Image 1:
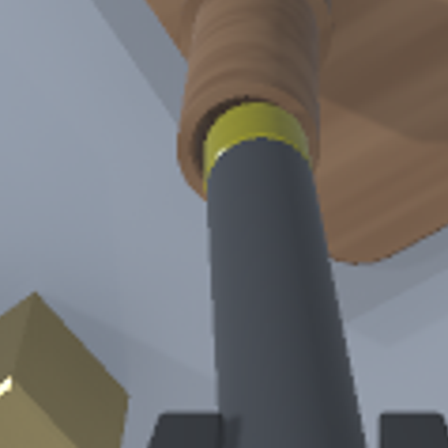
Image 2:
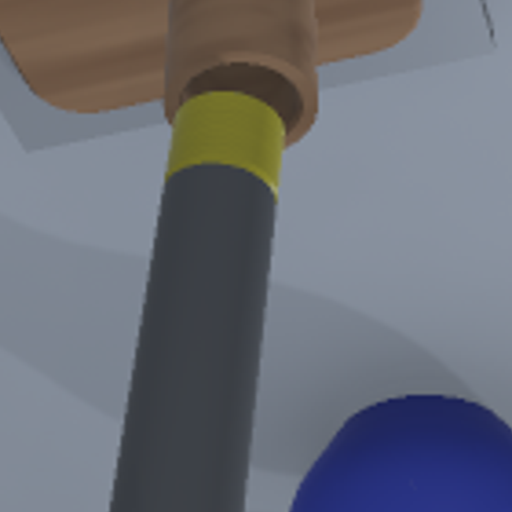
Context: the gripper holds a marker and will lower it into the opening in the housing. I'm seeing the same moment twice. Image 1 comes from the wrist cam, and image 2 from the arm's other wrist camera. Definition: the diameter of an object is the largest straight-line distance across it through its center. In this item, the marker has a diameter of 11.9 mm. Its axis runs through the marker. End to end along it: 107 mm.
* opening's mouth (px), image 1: (248, 149)
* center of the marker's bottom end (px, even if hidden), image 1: (255, 148)
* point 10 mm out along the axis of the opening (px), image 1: (245, 191)
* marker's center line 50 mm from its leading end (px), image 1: (285, 387)
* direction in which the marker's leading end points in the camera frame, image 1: [-0.08, -0.21, 0.98]
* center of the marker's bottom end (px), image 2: (230, 121)
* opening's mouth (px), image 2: (240, 106)
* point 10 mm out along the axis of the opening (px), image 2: (239, 176)
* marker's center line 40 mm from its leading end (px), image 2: (184, 453)
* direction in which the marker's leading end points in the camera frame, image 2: [0.14, -0.72, 0.68]
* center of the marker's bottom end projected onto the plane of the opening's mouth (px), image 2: (230, 110)
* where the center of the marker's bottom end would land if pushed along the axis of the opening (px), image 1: (256, 141)

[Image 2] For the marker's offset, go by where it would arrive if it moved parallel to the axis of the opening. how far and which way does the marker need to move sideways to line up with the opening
1 mm right

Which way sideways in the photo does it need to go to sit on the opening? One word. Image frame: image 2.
right

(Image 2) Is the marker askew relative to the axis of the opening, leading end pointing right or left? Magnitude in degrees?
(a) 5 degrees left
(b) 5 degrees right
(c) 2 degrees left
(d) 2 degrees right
b

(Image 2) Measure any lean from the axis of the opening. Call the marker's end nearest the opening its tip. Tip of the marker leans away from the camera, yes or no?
No

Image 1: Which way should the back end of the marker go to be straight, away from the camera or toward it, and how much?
Away from the camera, 4 degrees.

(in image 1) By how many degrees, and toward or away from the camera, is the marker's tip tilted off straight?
4 degrees, away from the camera.
